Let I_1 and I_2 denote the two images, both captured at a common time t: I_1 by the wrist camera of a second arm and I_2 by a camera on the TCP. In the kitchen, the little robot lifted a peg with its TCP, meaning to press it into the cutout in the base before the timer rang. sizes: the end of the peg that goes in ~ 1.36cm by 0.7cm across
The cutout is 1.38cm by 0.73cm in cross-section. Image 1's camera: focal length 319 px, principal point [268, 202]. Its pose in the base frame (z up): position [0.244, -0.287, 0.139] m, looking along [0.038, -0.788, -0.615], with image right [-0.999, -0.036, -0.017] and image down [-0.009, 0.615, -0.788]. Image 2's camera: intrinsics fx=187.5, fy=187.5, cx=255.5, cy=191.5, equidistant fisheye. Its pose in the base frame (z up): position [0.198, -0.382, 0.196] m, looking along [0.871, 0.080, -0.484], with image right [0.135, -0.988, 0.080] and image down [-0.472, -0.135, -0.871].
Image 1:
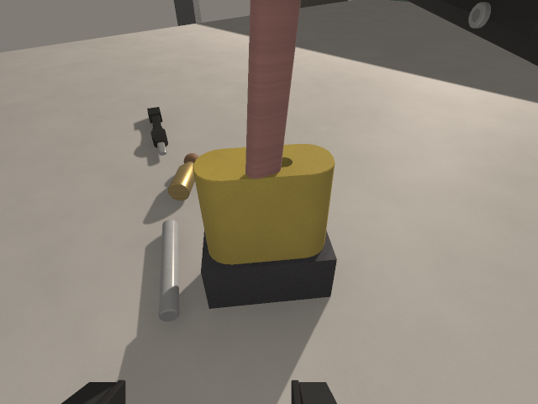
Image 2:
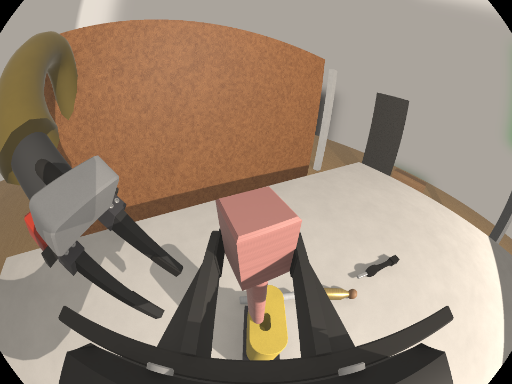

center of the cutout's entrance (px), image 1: [274, 162]
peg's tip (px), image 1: [263, 170]
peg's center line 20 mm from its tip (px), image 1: [267, 119]
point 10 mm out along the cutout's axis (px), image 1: [274, 138]
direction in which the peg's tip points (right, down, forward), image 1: [-0.07, 0.74, 0.67]
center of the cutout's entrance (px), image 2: [265, 321]
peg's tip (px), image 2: [255, 314]
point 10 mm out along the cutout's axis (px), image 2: [267, 315]
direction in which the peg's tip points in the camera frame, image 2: [0.00, 0.83, 0.55]
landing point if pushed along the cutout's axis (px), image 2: [255, 315]
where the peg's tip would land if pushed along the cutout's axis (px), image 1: [263, 171]

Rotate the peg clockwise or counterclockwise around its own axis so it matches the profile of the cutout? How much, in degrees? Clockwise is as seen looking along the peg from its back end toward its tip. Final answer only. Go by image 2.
25° clockwise

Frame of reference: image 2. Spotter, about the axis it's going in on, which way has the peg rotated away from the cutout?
Counterclockwise

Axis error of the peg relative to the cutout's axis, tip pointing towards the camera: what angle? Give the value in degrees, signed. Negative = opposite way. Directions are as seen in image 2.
-6

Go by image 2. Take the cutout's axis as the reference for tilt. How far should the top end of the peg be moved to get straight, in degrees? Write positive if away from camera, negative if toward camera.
+6°

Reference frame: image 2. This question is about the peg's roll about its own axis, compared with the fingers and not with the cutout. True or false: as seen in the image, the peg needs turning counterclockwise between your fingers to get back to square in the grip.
False

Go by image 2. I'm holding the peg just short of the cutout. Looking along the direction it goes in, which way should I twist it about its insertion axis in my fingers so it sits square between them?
Clockwise

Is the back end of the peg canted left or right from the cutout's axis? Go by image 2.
left

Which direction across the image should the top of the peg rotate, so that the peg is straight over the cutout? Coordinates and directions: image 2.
Right

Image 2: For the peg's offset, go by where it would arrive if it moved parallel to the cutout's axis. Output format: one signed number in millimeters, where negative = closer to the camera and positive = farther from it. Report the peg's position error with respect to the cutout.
3.0

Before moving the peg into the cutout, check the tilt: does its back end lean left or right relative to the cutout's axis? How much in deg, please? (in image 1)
5° right

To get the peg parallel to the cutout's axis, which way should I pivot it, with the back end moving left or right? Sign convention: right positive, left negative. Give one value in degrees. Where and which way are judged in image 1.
-5
